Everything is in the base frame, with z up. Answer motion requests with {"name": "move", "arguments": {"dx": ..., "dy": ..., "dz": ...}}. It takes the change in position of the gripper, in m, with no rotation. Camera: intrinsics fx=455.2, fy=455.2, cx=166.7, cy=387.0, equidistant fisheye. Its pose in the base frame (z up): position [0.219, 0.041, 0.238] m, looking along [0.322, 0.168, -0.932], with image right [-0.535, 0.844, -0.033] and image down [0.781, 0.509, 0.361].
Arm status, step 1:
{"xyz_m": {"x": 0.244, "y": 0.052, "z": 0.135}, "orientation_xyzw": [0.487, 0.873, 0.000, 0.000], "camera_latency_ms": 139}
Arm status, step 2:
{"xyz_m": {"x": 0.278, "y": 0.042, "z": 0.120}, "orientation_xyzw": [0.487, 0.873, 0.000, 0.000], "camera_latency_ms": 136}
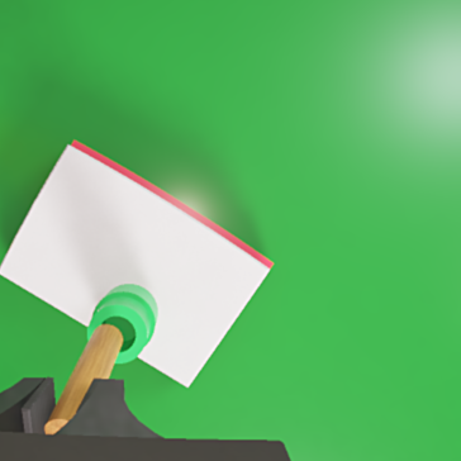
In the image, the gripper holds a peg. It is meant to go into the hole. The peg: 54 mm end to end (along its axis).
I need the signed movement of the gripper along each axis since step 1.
{"x": 0.034, "y": -0.010, "z": -0.015}
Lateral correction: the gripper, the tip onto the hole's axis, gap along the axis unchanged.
{"name": "move", "arguments": {"dx": -0.002, "dy": 0.002, "dz": 0.000}}
